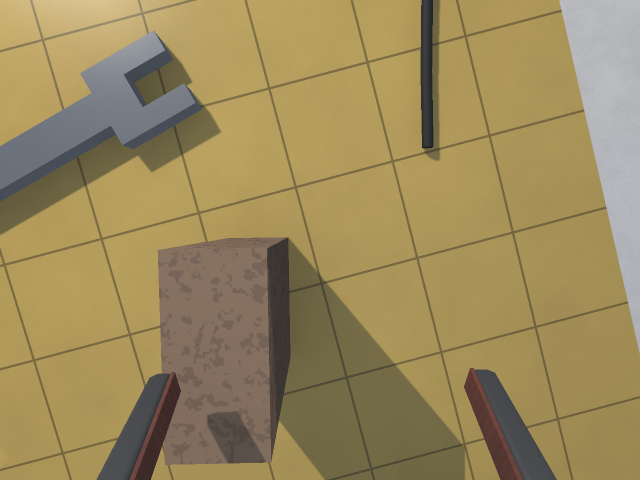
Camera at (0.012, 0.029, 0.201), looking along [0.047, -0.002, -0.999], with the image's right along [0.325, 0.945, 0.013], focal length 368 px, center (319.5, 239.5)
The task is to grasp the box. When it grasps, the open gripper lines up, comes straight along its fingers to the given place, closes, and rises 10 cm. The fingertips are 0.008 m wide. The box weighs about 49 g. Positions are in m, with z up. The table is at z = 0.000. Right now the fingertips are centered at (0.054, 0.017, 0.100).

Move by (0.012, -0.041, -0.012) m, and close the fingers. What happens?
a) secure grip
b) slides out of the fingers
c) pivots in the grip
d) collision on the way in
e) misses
a

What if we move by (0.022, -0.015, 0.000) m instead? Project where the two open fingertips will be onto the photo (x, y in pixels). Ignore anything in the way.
(152, 471) and (438, 466)

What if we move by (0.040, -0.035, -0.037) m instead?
(164, 466) and (373, 462)

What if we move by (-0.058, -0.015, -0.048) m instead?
(138, 208) and (338, 206)

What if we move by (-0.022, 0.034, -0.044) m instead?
(281, 253) and (484, 251)

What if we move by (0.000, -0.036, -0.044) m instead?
(133, 363) and (335, 360)

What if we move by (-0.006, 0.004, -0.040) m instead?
(222, 318) and (429, 316)

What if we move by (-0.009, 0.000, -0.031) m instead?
(202, 320) and (423, 318)

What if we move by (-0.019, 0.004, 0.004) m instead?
(160, 314) and (464, 311)
